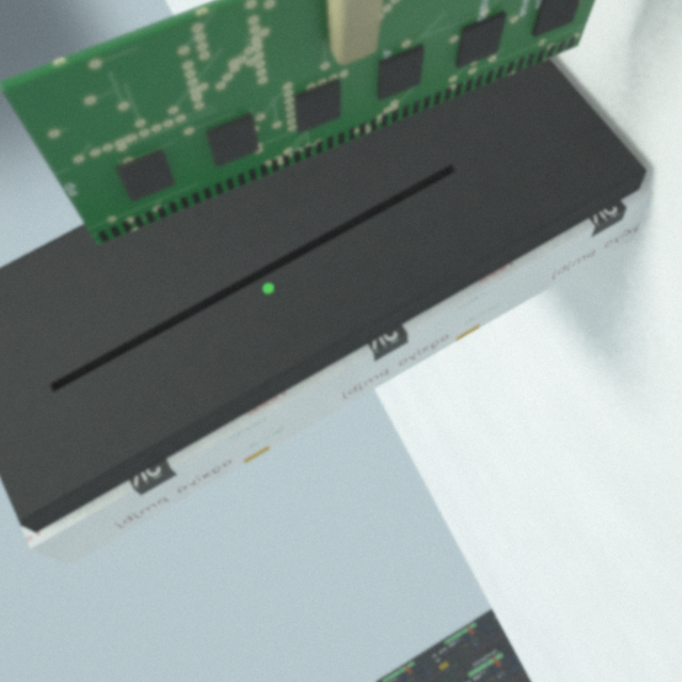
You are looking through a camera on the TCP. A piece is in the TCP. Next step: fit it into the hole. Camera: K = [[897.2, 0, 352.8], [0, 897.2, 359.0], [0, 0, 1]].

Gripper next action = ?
Swing the piece's rear end 3 degrees left and 5 degrees to the far side, pivoting on its leading end. Roll it 5 degrees counterclockwise, as seen from its rear end. Shift the piece 21.1 mm left and 5.8 mm to the near side. Then slide it straight in.
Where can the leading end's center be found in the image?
(345, 138)
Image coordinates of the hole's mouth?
(259, 274)
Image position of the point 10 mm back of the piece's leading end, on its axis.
(345, 104)
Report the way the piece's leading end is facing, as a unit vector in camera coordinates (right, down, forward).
[0.00, 0.31, 0.95]
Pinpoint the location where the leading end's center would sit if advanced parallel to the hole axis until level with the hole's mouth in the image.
(357, 223)
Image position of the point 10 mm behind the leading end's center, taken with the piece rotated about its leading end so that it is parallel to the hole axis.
(340, 100)
